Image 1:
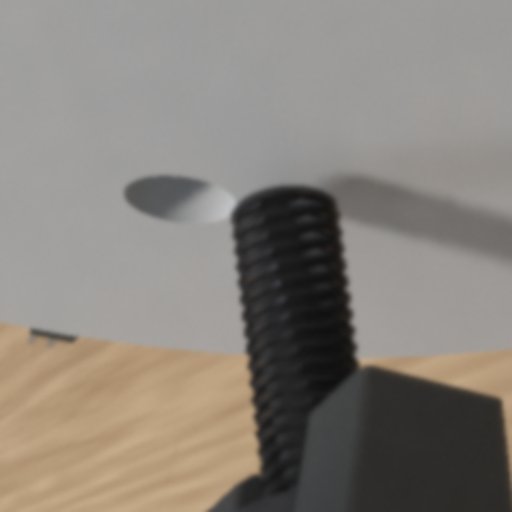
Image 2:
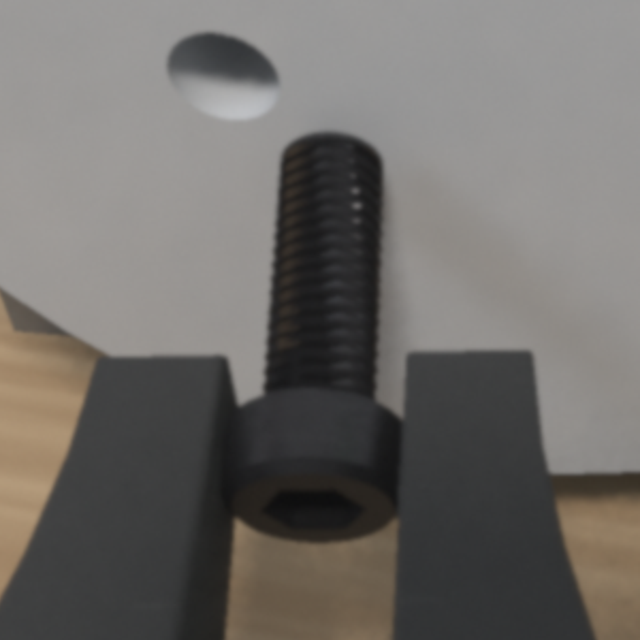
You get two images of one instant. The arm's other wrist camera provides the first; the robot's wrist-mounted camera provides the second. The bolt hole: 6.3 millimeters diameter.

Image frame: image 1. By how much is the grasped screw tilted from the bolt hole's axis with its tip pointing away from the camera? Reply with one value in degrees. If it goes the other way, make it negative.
4
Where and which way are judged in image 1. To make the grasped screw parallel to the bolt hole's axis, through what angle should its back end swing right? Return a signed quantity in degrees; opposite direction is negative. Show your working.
Tip at (284, 209)
10 mm back along its center line: (305, 381)
If it were straight, that would be at (270, 385)
The difference has a component of 34.3 px right
At about 19.27 px/mm, that's 34.3 / 19.27 = 1.8 mm
Its back end leans asin(1.8 / 10) = 10° that way, so its tip points left
Answer: -10
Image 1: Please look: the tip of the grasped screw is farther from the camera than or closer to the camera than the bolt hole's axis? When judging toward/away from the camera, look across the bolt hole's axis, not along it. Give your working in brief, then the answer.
Image 1: tip at (284, 209), bolt hole at (179, 200)
Image 2: tip at (332, 161), bolt hole at (223, 77)
Let g be the gap along the axis, d the offset away from image 1's camera, and s the offset to the right in image 1
s ≈ 5.7 mm
In image 1 it looks -0.2 mm out along the axis: 0.91 g + 0.41 d - 0.01 s = -0.2
In image 2 it looks 7.0 mm across the axis (right is positive): -0.76 d + 0.65 s = 7.0
Solving: g = 1.8 mm, d = -4.3 mm
Answer: closer
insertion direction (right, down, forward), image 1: [0.05, -0.97, 0.25]
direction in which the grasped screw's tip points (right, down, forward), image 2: [-0.02, -0.88, 0.47]
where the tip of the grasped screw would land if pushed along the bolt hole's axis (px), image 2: (338, 139)
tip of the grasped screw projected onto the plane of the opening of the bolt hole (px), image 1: (287, 178)
